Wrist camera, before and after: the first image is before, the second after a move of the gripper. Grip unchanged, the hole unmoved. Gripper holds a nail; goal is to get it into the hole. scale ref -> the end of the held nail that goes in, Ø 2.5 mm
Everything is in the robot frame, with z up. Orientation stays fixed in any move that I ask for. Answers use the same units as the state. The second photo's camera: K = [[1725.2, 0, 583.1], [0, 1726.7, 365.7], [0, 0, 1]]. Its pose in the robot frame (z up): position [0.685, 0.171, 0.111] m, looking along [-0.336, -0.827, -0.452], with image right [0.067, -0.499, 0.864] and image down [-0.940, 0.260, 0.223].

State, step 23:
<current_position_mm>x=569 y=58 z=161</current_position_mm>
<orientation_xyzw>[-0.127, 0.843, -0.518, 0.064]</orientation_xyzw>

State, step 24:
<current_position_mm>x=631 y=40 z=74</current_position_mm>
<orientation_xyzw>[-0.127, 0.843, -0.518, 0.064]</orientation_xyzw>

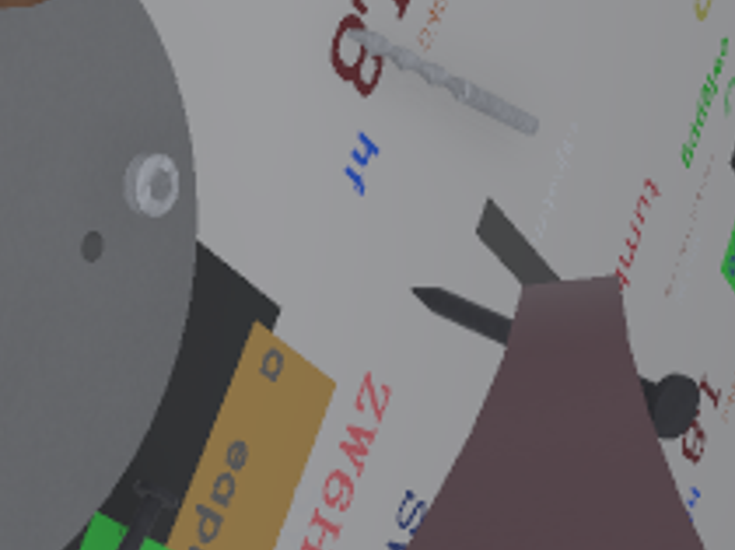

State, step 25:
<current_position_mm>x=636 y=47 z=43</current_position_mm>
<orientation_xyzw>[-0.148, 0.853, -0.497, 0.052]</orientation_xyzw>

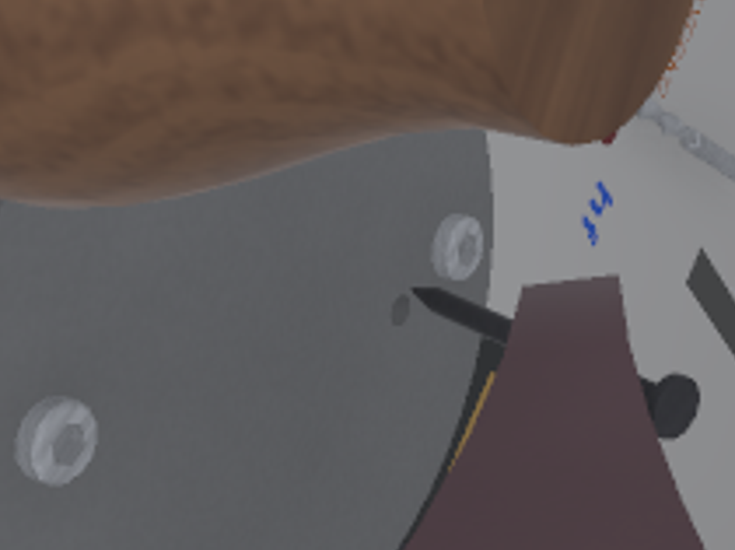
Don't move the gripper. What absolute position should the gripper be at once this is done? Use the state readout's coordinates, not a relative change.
x=636 y=47 z=43
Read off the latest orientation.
[-0.148, 0.853, -0.497, 0.052]
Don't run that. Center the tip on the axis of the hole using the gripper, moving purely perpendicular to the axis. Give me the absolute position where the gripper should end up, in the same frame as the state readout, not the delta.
x=633 y=46 z=43
